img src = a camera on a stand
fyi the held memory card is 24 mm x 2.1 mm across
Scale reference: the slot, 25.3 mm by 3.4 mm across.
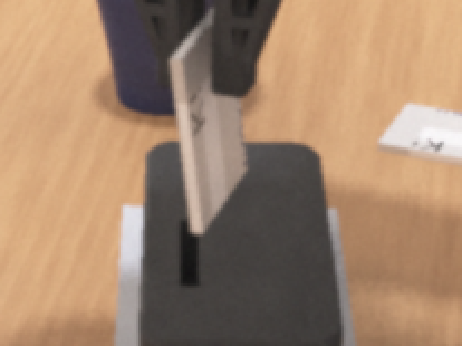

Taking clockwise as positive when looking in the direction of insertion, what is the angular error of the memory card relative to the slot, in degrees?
20°
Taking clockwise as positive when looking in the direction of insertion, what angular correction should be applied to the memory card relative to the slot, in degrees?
-20°
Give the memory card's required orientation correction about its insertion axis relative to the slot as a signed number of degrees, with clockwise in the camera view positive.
-20°
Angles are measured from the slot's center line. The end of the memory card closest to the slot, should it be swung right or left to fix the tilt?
It should be swung left.
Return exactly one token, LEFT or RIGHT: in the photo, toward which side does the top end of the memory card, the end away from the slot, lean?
LEFT
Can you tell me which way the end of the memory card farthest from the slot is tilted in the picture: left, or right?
Left
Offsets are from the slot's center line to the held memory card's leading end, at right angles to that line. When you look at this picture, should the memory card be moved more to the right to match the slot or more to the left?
left
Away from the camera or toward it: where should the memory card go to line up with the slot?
Away from it
